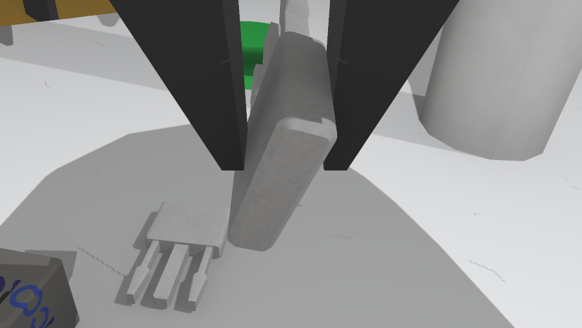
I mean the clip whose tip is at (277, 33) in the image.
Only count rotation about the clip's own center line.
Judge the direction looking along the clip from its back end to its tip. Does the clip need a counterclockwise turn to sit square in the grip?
yes
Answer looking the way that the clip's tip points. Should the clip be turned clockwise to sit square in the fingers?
no
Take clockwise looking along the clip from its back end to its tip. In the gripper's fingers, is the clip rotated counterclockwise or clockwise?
clockwise
